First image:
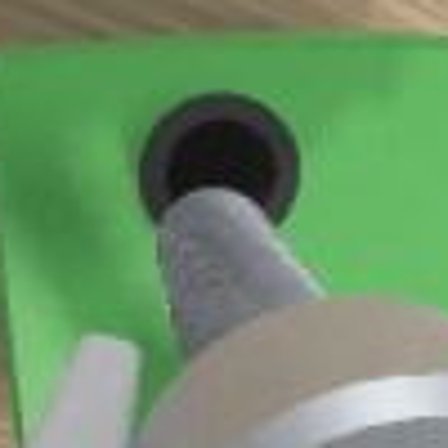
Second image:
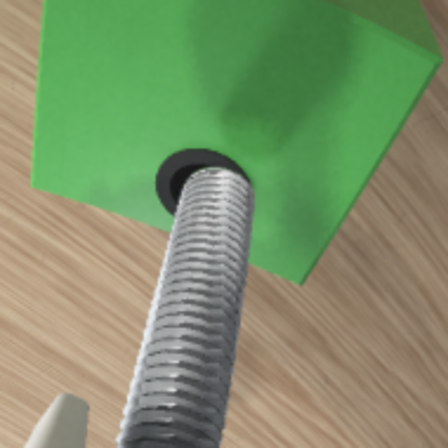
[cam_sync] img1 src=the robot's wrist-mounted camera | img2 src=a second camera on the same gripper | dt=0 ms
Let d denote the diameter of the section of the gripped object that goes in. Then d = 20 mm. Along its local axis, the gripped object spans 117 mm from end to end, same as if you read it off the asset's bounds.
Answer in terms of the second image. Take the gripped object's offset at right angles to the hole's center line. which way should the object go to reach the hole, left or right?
left
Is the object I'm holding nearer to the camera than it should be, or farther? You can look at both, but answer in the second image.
It's nearer than it should be.
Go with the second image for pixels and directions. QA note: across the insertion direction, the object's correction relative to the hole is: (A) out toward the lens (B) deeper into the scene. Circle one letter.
B
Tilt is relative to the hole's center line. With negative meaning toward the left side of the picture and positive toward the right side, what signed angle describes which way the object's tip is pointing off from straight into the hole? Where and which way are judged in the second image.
-5.9°
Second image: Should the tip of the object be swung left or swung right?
It should be swung right.
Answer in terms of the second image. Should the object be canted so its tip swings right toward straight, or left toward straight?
Right
